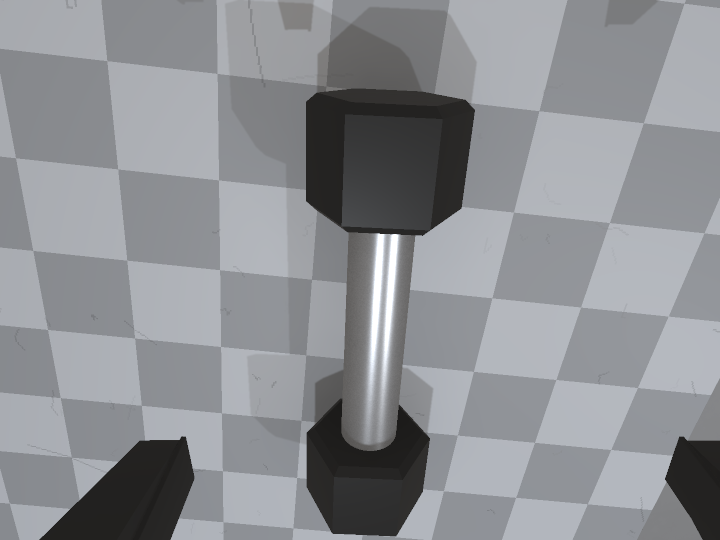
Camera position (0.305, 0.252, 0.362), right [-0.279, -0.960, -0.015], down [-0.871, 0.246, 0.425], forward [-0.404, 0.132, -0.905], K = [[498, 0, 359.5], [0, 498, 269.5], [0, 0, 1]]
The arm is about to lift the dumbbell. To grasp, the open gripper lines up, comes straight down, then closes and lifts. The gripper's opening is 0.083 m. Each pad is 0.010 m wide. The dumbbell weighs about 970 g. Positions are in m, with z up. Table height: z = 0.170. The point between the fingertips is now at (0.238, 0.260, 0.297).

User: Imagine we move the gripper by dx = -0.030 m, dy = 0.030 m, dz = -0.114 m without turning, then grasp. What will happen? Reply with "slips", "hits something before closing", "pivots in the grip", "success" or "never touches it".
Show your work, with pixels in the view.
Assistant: Open fingertips: (243, 313) and (443, 312)
Their height above the table: 0.013 m
Way in: clear.
The fingers overlap it by 0.023 m from their tips.
Width at the pads: 0.023 m
Once gripped, the pads press on it head-on.
Weight: about 970 g
Center of mass: (375, 333), 0.004 m horizontally from the middle of where it's gripped
The pads can hold that.
Answer: success

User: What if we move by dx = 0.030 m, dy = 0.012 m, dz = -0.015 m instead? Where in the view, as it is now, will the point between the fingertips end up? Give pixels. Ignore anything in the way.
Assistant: (317, 285)

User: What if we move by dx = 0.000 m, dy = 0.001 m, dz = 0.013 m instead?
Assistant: (431, 524)

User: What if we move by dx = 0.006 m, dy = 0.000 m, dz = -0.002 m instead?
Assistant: (419, 421)

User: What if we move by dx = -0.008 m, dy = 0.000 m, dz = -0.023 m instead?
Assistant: (424, 404)

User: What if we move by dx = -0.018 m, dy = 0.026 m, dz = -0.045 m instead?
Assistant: (332, 398)

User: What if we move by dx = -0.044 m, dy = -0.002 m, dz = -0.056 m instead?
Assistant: (447, 420)

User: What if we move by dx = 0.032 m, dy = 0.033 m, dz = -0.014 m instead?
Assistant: (205, 309)
